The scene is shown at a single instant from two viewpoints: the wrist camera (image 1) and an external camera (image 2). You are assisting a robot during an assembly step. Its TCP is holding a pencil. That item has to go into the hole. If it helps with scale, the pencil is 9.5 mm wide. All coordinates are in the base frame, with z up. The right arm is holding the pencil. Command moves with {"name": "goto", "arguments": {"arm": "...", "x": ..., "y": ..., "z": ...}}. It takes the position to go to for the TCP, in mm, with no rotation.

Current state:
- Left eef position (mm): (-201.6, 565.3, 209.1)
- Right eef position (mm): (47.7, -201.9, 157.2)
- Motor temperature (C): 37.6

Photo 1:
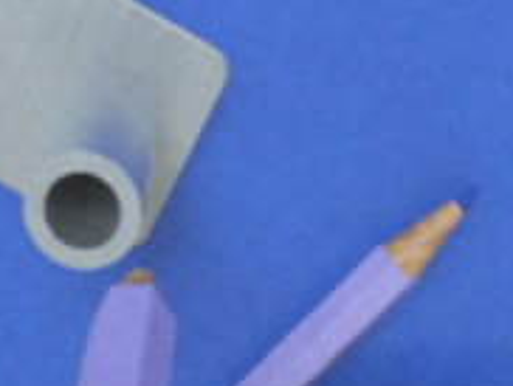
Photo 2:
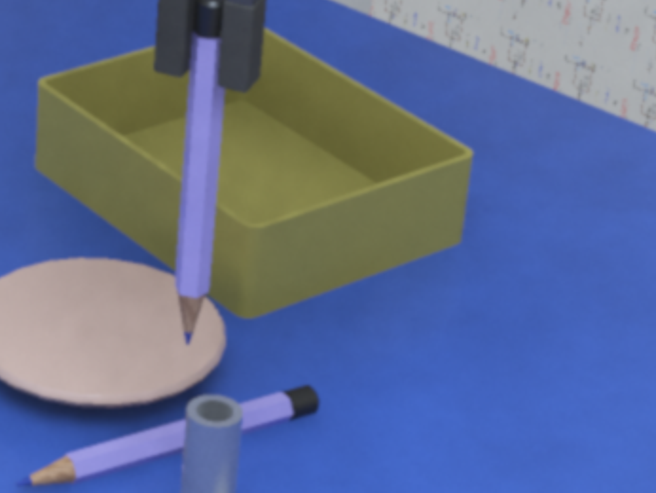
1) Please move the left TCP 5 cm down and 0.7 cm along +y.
{"name": "goto", "arguments": {"arm": "left", "x": -201.6, "y": 572.3, "z": 159.1}}

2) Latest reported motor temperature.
37.6 C
